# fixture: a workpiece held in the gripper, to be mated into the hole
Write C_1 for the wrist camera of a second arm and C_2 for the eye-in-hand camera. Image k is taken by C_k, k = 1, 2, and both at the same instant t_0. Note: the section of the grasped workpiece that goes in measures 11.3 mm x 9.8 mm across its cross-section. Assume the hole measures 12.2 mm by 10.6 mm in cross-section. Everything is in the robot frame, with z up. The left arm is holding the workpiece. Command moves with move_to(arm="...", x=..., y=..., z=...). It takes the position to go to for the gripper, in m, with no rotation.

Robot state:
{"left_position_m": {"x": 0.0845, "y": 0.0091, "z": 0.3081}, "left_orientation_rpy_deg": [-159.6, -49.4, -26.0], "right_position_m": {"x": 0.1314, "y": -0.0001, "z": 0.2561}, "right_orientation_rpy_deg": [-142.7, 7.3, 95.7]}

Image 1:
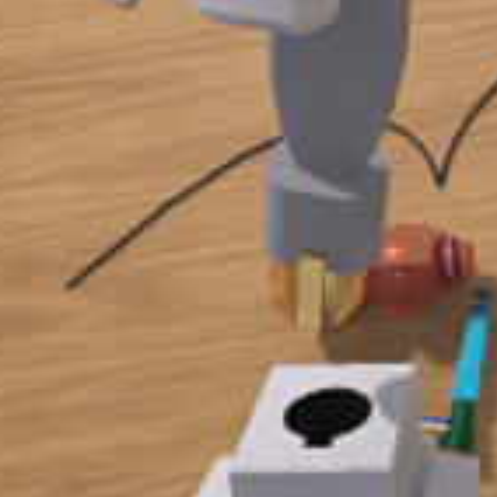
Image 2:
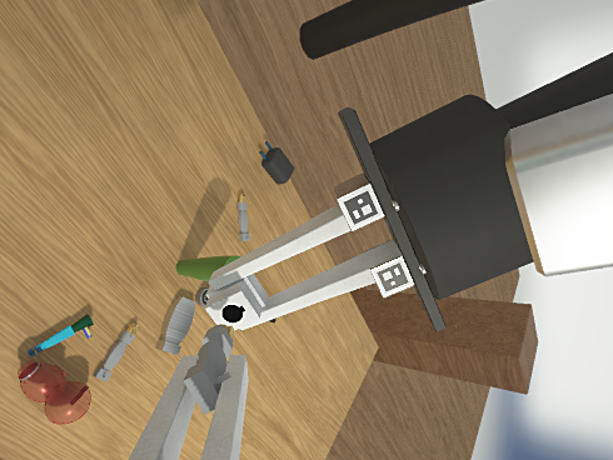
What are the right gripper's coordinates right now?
{"x": 0.1314, "y": -0.0001, "z": 0.2561}
